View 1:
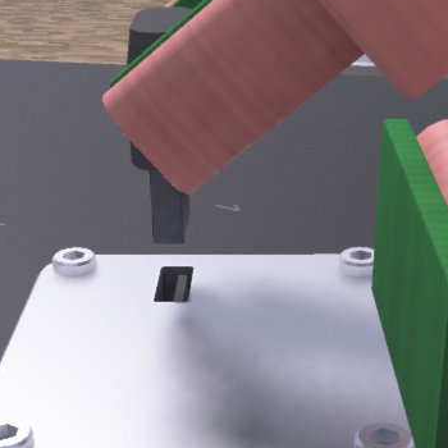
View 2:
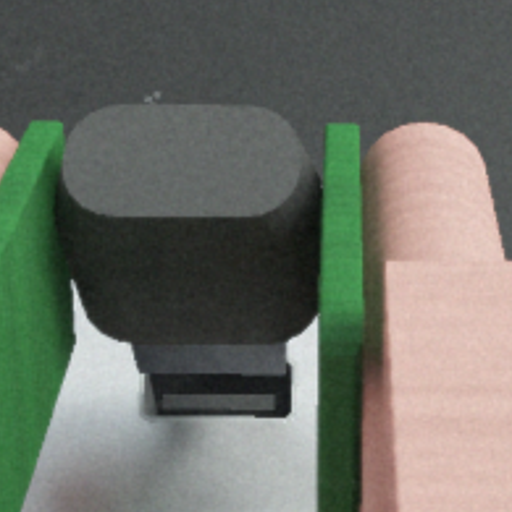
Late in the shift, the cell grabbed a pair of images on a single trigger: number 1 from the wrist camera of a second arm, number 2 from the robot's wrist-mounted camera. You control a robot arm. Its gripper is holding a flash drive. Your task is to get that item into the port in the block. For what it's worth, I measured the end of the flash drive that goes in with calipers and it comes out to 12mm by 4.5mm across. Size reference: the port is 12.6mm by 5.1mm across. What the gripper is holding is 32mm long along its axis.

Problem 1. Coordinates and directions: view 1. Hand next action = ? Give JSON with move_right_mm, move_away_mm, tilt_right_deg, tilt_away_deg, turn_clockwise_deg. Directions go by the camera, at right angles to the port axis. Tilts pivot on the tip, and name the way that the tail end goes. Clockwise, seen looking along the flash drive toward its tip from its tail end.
{"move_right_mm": 0.0, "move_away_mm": -0.1, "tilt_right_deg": 0, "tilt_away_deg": 0, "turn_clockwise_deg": 0}

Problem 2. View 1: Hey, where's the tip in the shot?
(172, 228)

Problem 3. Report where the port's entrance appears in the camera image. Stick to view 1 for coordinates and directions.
(174, 284)

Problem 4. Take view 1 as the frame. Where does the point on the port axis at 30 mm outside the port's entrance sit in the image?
(166, 91)

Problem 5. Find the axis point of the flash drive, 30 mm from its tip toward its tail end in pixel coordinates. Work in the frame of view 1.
(162, 30)

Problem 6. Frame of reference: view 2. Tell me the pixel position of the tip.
(213, 349)

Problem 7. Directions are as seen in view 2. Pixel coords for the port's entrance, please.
(218, 388)

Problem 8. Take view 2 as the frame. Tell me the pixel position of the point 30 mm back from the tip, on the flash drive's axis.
(183, 171)

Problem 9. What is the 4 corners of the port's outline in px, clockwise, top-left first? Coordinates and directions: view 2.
(146, 359), (292, 361), (291, 417), (142, 416)

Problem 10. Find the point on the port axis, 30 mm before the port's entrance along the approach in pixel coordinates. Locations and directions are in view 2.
(193, 234)

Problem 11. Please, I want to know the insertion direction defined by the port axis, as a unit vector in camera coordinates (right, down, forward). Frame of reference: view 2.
[0.00, 0.47, 0.88]

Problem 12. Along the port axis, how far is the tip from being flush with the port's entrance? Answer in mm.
9.0 mm

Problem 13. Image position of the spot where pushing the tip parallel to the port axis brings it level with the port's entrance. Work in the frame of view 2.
(219, 388)

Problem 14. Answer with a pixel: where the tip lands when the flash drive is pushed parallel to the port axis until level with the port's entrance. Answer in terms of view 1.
(174, 283)
